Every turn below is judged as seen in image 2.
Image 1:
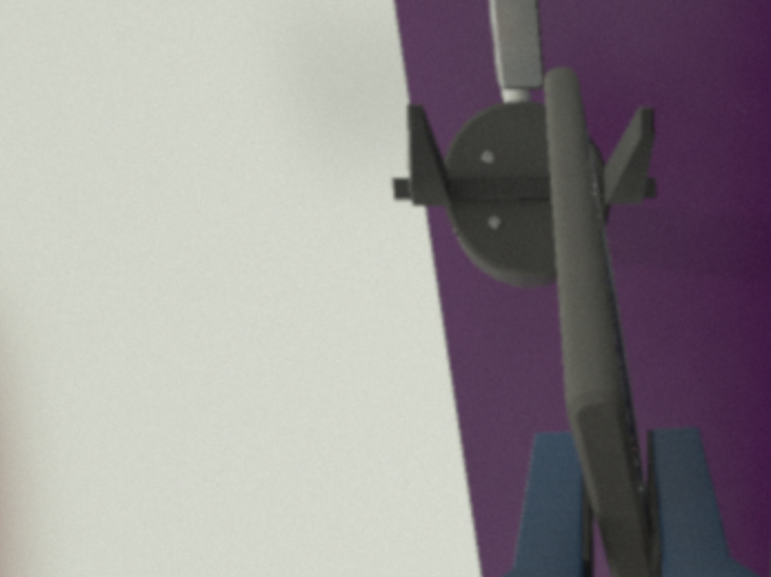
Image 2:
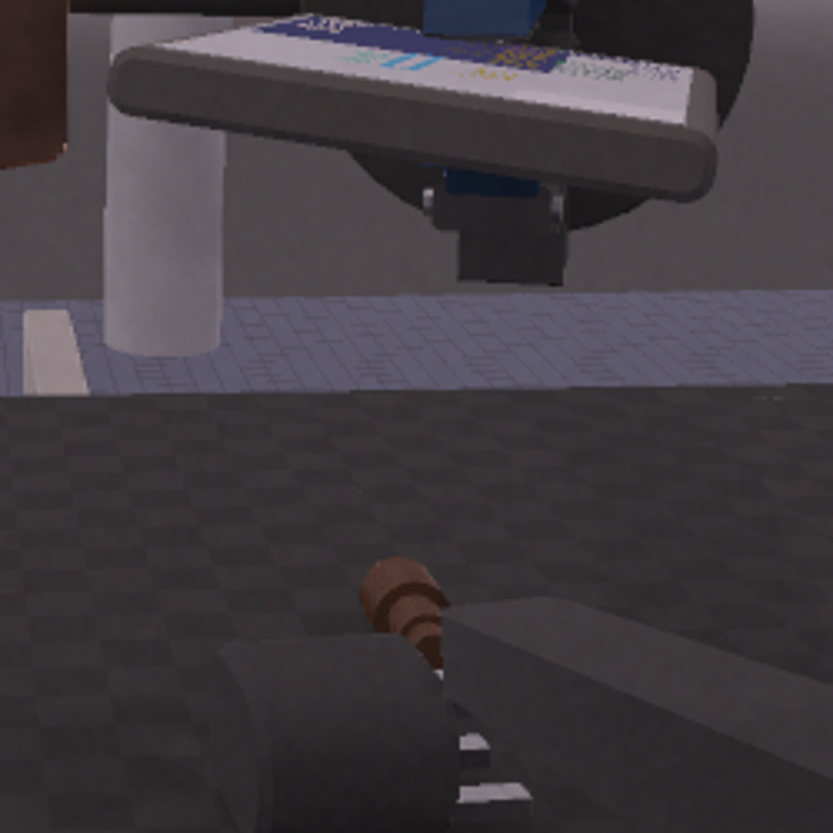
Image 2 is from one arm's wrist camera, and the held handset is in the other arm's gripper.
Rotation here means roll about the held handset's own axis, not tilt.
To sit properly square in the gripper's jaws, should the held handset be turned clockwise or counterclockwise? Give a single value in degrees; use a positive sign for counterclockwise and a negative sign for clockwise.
7

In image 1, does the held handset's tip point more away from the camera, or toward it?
Away
